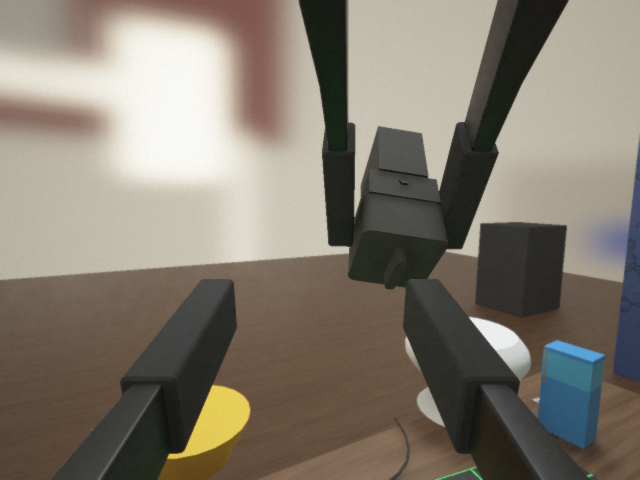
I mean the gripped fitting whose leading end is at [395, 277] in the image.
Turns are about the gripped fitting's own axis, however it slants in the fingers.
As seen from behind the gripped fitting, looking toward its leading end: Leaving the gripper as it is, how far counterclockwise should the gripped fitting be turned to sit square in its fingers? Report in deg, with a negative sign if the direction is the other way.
-11
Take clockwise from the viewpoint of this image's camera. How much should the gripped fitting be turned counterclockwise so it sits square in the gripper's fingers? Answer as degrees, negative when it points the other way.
11
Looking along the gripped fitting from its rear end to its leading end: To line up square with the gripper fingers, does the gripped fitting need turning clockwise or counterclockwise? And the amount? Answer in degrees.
Clockwise, 11°
